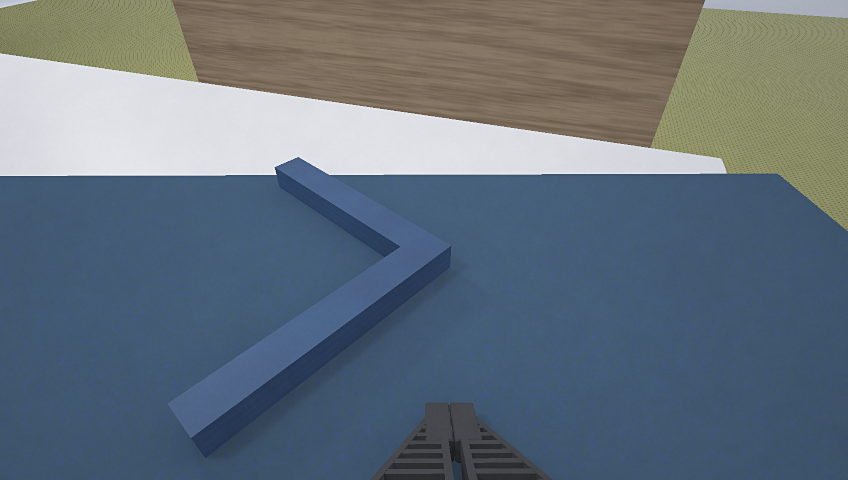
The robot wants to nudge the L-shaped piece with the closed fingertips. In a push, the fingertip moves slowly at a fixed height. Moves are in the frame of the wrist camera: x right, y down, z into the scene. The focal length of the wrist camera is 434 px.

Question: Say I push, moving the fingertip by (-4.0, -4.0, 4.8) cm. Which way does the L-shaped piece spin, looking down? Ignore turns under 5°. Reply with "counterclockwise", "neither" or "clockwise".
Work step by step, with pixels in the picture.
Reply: The push goes from (449, 412) to (359, 287).
In the picture, it goes mostly up.
The center of mass is at (340, 259).
The push's line passes through the center of mass.
Pushing up, through the center of mass, slides it with almost no turn.
Answer: neither
